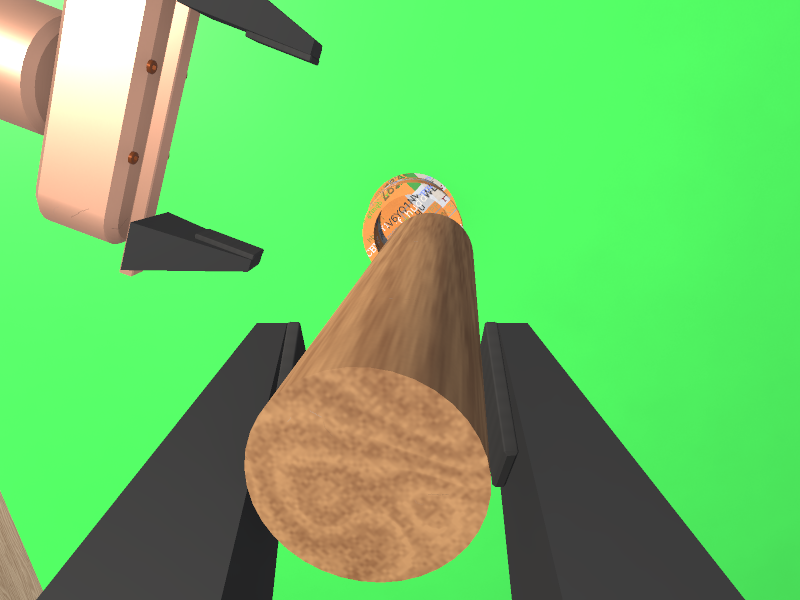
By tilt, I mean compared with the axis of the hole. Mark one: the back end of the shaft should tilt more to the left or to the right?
right

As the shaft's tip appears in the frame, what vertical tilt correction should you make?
Tip tilted down

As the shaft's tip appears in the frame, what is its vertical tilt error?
Tip tilted up

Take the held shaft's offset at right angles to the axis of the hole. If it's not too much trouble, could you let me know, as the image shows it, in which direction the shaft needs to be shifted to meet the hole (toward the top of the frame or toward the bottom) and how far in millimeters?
Toward the top of the frame, 3.5 mm

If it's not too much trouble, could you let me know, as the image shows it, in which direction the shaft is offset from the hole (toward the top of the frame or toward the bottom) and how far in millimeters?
Toward the bottom of the frame, 3.5 mm

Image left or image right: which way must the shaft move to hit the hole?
Image left

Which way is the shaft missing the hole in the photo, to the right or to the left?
It's missing it to the right.

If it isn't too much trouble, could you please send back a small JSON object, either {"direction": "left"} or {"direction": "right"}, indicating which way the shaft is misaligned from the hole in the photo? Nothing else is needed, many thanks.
{"direction": "right"}
